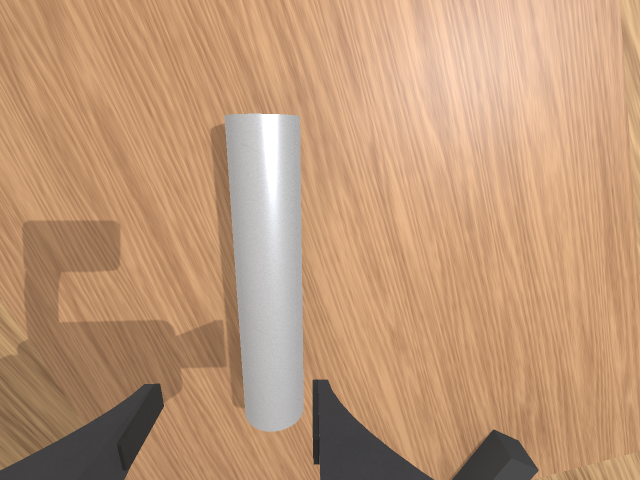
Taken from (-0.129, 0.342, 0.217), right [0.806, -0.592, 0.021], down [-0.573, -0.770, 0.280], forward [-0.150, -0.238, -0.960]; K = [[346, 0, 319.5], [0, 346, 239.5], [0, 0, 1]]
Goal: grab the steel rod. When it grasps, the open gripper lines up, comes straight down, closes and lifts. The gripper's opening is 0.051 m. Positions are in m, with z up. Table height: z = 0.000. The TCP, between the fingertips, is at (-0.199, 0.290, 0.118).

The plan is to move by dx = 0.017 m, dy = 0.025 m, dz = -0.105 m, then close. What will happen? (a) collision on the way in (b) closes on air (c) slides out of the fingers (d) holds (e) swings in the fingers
e

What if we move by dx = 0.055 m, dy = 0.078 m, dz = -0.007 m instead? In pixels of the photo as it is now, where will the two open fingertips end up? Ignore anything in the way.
(123, 95) and (305, 92)
